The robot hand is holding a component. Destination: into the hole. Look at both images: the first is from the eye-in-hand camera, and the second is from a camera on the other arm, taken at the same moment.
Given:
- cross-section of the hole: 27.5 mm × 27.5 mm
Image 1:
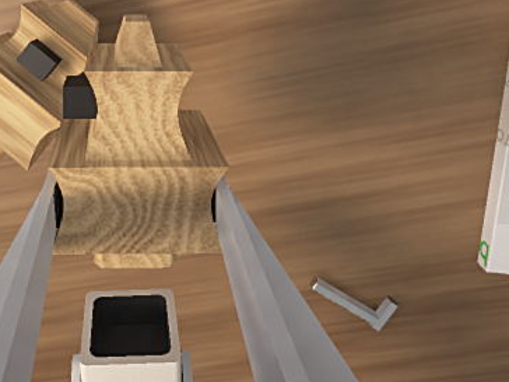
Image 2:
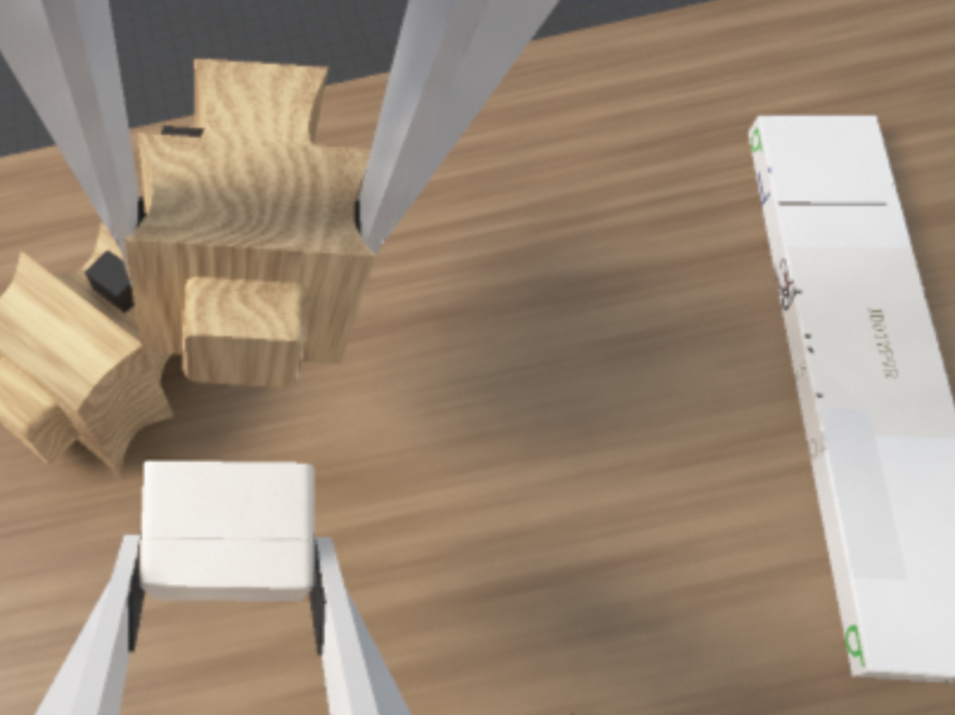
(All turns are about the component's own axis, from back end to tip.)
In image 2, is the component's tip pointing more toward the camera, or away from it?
Toward
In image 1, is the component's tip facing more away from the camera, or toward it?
Away
